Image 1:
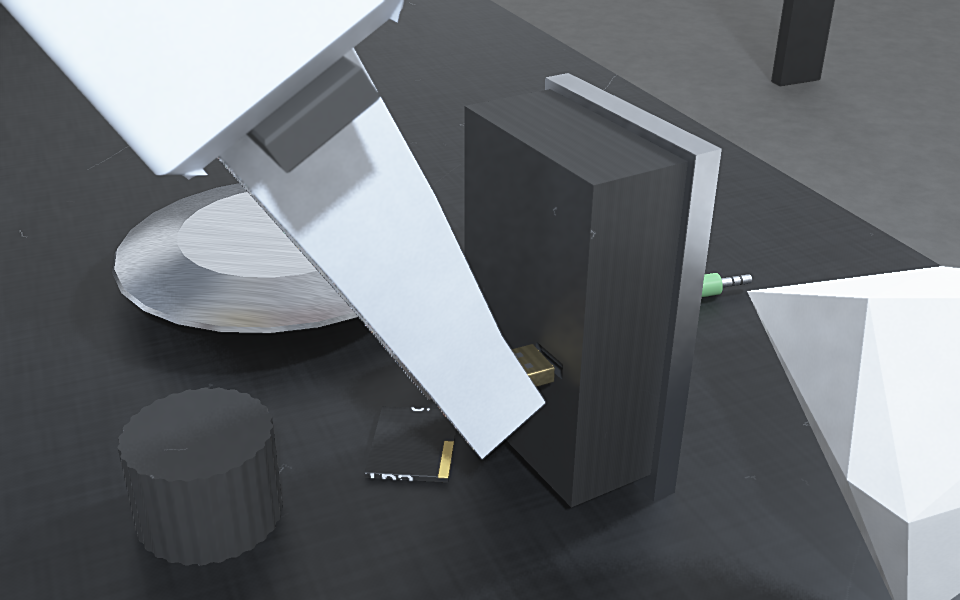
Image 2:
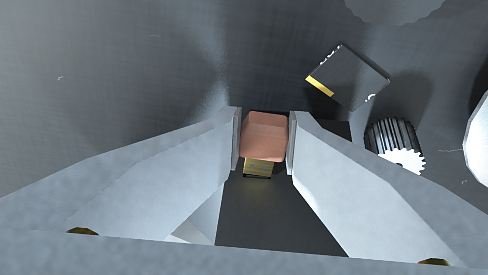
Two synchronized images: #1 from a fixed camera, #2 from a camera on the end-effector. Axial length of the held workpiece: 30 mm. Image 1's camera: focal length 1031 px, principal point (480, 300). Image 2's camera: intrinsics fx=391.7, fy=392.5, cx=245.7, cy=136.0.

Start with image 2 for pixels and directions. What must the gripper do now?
Swing the held workpiece's back end 5 deg left, pivoting on its tip. Then guide it straight in.
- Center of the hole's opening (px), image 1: (549, 360)
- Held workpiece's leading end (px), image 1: (543, 362)
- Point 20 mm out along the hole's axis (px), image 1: (481, 382)
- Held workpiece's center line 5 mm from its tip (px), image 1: (526, 367)
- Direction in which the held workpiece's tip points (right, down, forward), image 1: [0.90, -0.22, 0.37]
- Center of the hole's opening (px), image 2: (257, 174)
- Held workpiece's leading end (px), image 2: (257, 171)
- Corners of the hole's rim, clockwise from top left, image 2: (243, 168), (271, 171), (271, 179), (242, 177)
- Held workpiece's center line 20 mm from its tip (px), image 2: (263, 138)
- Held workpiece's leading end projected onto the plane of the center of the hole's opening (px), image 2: (257, 174)
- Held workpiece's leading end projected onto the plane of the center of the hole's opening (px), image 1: (549, 360)
